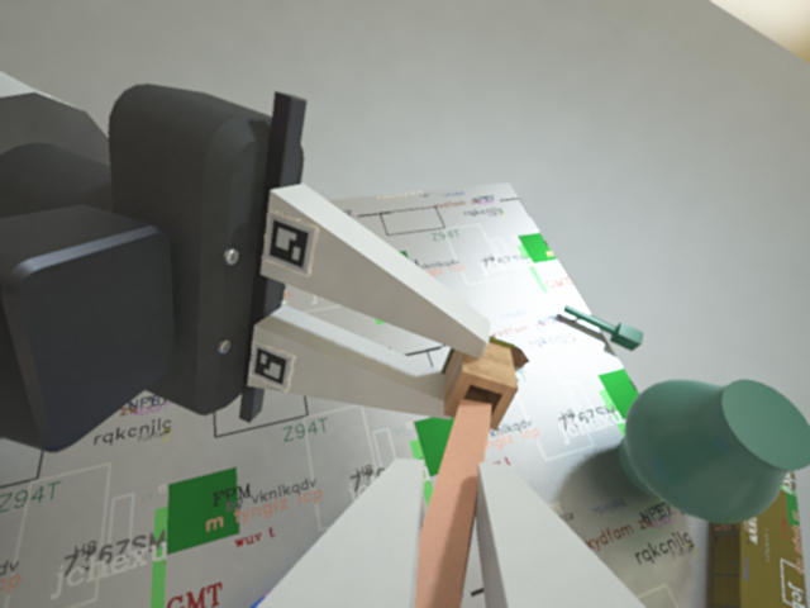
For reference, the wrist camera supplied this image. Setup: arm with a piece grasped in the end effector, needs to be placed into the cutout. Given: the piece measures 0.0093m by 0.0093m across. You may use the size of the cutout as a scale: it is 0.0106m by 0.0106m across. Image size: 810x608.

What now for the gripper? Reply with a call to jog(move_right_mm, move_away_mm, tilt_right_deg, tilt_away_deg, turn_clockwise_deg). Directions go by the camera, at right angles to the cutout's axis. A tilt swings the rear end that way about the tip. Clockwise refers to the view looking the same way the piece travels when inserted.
jog(1.7, -3.4, 10, 7, 18)

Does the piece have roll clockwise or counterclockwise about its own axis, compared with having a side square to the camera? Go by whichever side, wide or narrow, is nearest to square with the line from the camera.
counterclockwise
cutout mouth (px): [480, 402]
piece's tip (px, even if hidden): [475, 413]
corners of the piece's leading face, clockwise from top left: [462, 400], [490, 404], [488, 427], [461, 422]
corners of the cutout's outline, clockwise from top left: [470, 384], [503, 394], [489, 419], [458, 409]
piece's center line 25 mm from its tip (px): [462, 470]
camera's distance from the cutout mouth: 12.4 cm
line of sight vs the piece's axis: 35 degrees
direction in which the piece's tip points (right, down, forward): [0.28, -0.34, 0.90]
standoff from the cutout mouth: 1 mm
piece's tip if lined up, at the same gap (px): [480, 404]
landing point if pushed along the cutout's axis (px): [475, 410]
